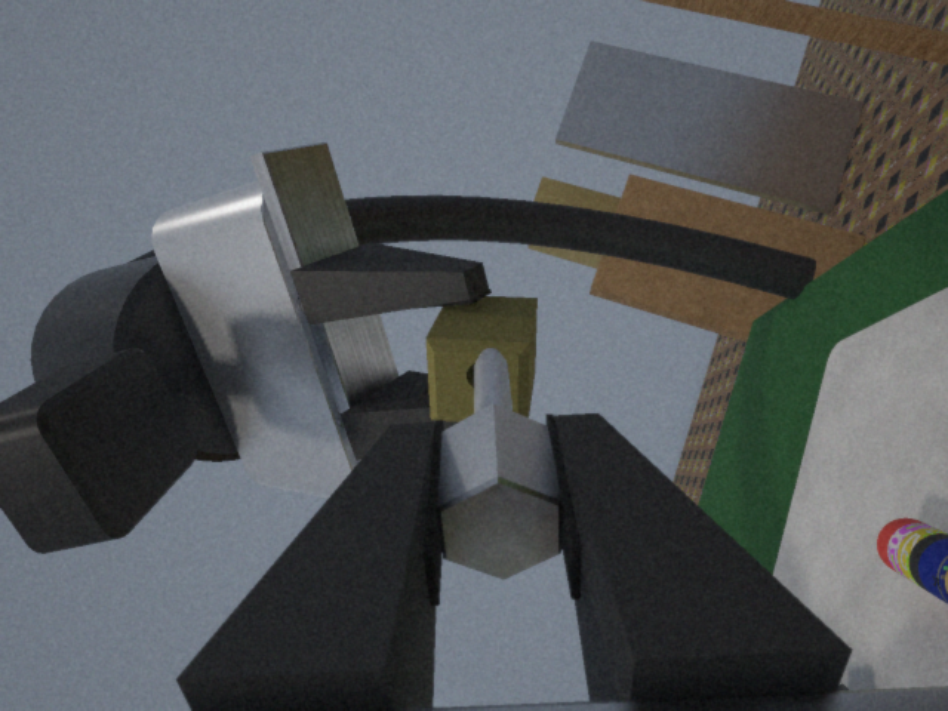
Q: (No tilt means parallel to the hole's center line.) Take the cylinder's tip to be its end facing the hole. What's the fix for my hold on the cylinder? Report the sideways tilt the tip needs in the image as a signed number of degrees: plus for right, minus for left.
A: 9.3°
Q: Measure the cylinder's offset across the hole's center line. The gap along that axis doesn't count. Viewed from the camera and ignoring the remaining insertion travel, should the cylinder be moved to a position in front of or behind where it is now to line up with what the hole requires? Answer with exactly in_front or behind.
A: behind
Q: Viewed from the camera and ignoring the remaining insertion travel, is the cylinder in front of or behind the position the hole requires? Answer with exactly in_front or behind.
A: in_front
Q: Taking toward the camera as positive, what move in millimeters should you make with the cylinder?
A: -9.3 mm
